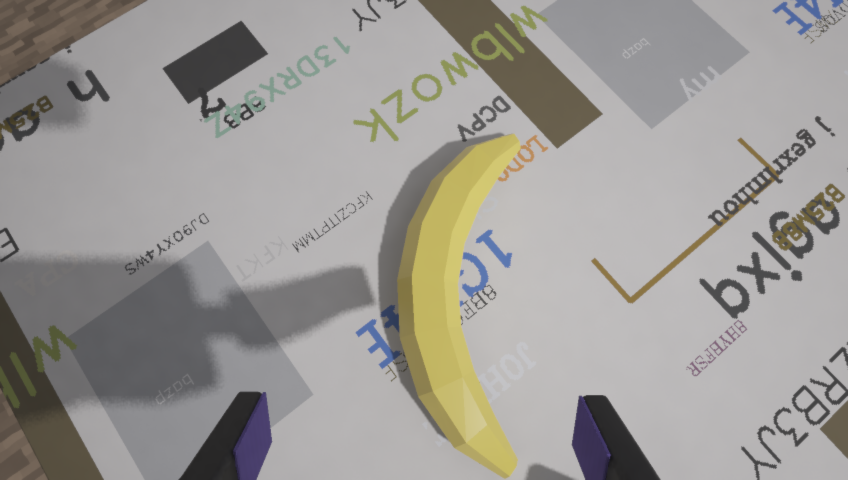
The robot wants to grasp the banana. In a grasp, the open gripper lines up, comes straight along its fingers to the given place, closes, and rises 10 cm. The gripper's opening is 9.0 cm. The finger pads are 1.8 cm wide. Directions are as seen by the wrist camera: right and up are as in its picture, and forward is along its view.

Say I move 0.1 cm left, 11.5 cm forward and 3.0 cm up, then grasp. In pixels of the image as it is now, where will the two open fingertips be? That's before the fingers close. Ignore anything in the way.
[337, 281] and [503, 282]

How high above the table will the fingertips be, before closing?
1.2 cm

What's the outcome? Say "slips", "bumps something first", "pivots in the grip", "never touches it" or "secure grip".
secure grip
